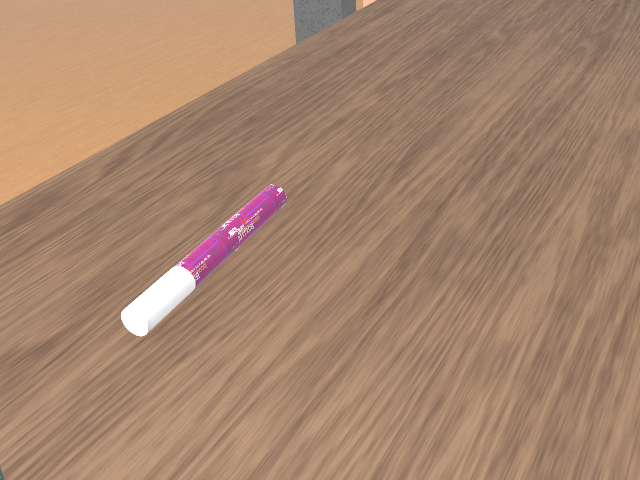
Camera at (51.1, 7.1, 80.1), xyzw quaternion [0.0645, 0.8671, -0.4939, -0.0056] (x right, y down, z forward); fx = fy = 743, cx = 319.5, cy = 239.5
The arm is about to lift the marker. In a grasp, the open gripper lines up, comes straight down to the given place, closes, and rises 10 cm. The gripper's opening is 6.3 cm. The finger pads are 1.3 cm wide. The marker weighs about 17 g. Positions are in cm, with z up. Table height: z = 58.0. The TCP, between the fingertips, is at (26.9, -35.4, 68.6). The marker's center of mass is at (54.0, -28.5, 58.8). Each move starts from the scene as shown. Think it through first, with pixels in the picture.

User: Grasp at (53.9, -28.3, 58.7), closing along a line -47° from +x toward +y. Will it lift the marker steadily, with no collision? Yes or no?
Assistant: Open fingertips: (178, 238) and (256, 273)
Their height above the table: 0.7 cm
Way in: clear.
The fingers overlap it by 0.9 cm from their tips.
Width at the pads: 1.9 cm
Once gripped, the pads press on it head-on.
Weight: about 17 g
Center of mass: (213, 251), 0.1 cm horizontally from the middle of where it's gripped
The pads can hold that.
Answer: Yes

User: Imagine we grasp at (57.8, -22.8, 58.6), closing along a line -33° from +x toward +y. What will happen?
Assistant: Open fingertips: (86, 309) and (189, 339)
Their height above the table: 0.6 cm
Way in: clear.
The fingers overlap it by 1.0 cm from their tips.
Width at the pads: 1.5 cm
Once gripped, the pads press on it head-on.
Weight: about 17 g
Center of mass: (213, 251), 6.7 cm horizontally from the middle of where it's gripped
The pads can hold that.
Answer: It's held firmly, and lifts cleanly.

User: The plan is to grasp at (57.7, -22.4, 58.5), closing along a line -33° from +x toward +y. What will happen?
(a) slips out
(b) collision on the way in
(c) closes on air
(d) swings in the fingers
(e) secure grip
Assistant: Open fingertips: (85, 315) and (189, 346)
Their height above the table: 0.5 cm
Way in: clear.
The fingers overlap it by 1.1 cm from their tips.
Width at the pads: 1.5 cm
Once gripped, the pads press on it head-on.
Weight: about 17 g
Center of mass: (213, 251), 6.9 cm horizontally from the middle of where it's gripped
The pads can hold that.
Answer: e

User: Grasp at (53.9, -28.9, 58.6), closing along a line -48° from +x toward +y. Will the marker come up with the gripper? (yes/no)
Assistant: Open fingertips: (180, 234) and (255, 269)
Their height above the table: 0.6 cm
Way in: clear.
The fingers overlap it by 1.0 cm from their tips.
Width at the pads: 1.9 cm
Once gripped, the pads press on it head-on.
Weight: about 17 g
Center of mass: (213, 251), 0.4 cm horizontally from the middle of where it's gripped
The pads can hold that.
Answer: yes

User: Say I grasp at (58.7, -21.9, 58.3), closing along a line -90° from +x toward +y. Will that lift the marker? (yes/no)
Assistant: Open fingertips: (122, 303) and (106, 386)
Their height above the table: 0.3 cm
Way in: clear.
The fingers overlap it by 1.1 cm from their tips.
They only catch its edge, so the first finger pushes it aside.
Answer: no

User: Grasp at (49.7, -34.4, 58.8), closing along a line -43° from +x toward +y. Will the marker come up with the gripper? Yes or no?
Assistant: Open fingertips: (244, 184) and (323, 208)
Their height above the table: 0.8 cm
Way in: clear.
The fingers overlap it by 0.8 cm from their tips.
Width at the pads: 1.5 cm
Once gripped, the pads press on it about 5° from head-on.
Weight: about 17 g
Center of mass: (213, 251), 6.9 cm horizontally from the middle of where it's gripped
The pads can hold that.
Answer: Yes

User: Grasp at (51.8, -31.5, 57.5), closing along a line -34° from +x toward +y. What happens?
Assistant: Open fingertips: (209, 231) and (298, 251)
Their height above the table: -0.5 cm
Way in: a finger hits the table at (303, 239).
Answer: A finger hits the table on the way in.

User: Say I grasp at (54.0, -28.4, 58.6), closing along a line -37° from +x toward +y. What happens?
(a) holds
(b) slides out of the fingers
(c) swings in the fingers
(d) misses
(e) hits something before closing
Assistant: Open fingertips: (170, 243) and (261, 269)
Their height above the table: 0.6 cm
Way in: clear.
The fingers overlap it by 1.0 cm from their tips.
Width at the pads: 1.6 cm
Once gripped, the pads press on it head-on.
Weight: about 17 g
Center of mass: (213, 251), 0.1 cm horizontally from the middle of where it's gripped
The pads can hold that.
Answer: a
